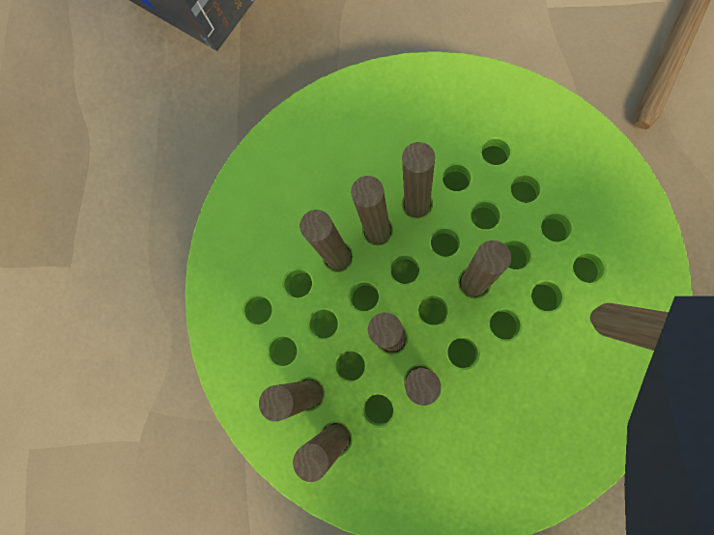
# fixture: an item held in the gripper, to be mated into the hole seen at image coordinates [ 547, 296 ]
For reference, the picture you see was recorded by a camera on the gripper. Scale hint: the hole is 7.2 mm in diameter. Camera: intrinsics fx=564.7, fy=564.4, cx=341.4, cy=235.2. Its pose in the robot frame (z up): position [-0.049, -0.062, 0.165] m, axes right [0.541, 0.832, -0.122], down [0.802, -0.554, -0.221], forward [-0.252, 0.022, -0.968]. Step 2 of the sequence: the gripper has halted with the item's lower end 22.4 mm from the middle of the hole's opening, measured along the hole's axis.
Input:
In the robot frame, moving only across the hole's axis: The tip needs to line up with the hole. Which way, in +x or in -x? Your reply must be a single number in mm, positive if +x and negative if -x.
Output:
-8.4
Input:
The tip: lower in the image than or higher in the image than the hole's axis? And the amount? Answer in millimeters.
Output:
Lower, 7.0 mm
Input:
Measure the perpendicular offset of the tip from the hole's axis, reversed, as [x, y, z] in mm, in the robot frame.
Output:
[-8.4, 0.0, 0.0]
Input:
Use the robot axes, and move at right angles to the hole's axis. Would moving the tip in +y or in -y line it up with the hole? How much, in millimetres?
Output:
0.0 mm
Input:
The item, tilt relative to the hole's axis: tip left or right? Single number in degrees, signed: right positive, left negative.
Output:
-7
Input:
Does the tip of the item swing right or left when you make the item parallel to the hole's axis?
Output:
Right
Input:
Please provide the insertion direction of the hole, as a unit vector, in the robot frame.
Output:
[0.00, 0.00, -1.00]
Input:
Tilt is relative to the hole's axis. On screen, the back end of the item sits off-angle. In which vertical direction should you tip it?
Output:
Up
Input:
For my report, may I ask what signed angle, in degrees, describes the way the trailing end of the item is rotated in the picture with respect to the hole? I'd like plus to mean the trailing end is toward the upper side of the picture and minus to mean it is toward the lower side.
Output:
-10°
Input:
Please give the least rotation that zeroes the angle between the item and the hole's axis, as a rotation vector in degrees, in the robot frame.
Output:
[0, -13, 0]
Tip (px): (599, 317)
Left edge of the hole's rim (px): (531, 296)
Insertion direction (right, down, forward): [0.12, 0.22, 0.97]
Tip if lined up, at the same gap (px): (572, 283)
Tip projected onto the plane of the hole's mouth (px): (569, 325)
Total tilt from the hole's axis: 13°
